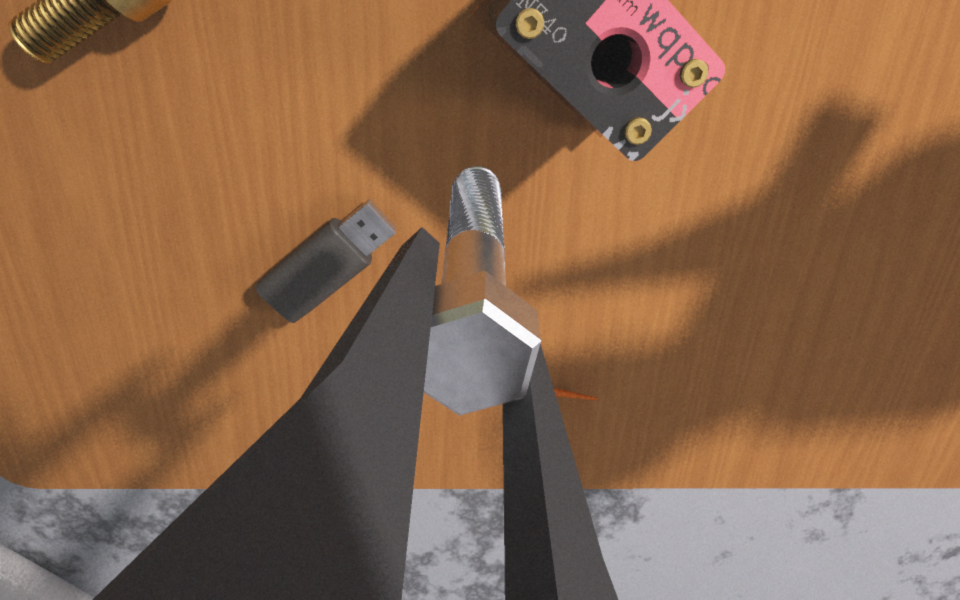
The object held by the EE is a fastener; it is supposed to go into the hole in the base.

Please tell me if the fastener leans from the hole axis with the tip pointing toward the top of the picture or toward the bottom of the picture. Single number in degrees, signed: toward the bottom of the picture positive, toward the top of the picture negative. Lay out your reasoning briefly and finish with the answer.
Tip at (476, 188)
50 mm back along its center line: (472, 321)
If it were straight, that would be at (484, 302)
The difference has a component of 18.3 px toward the bottom of the picture
At about 6.52 px/mm, that's 18.3 / 6.52 = 2.8 mm
Its tail end leans asin(2.8 / 50) = 3° that way, so its tip points toward the top of the picture
=> -3
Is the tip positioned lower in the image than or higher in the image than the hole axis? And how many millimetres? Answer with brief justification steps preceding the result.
Tip at (476, 188), hole at (618, 62)
Gap along the axis ≈ 10.1 mm
Pushed straight in, it lands at (475, 174)
Its miss has a component of 111.2 px toward the bottom of the picture
Scale that way ≈ 4.84 px/mm
Offset = 111.2 / 4.84 = 23.0 mm
=> Lower, 23.0 mm
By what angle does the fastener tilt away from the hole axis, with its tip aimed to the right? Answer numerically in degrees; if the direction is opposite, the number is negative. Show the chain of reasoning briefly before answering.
Tip at (476, 188)
50 mm back along its center line: (472, 321)
If it were straight, that would be at (484, 302)
The difference has a component of 12.0 px to the left
At about 7.42 px/mm, that's 12.0 / 7.42 = 1.6 mm
Its tail end leans asin(1.6 / 50) = 2° that way, so its tip points to the right
=> +2
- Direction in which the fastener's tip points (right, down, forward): [-0.01, -0.51, 0.86]
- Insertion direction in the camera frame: [-0.04, -0.46, 0.89]
